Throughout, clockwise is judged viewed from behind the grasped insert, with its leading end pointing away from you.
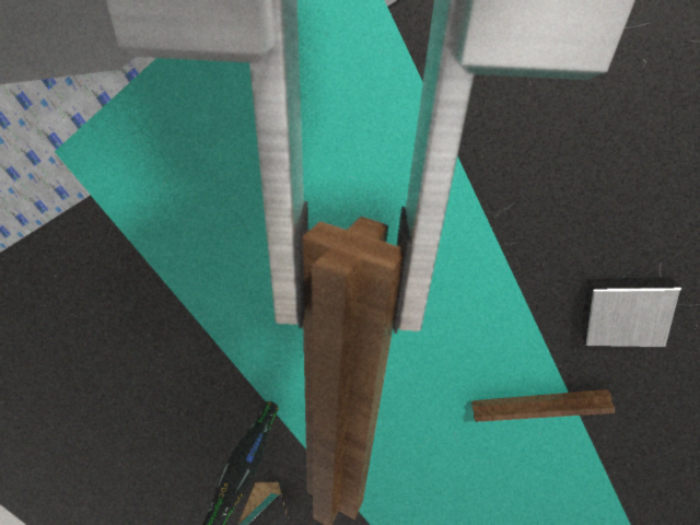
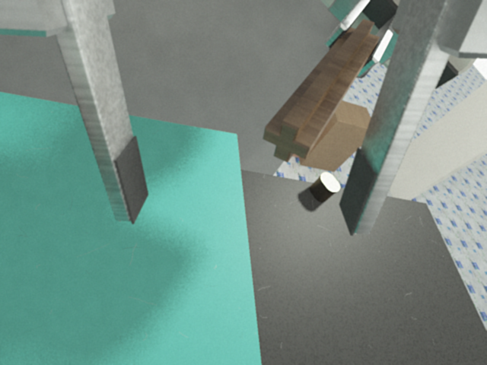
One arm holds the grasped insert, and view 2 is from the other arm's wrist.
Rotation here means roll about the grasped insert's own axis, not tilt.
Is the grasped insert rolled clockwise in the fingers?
Yes
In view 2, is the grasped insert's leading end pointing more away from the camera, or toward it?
Toward
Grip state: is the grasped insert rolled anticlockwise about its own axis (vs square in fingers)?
No
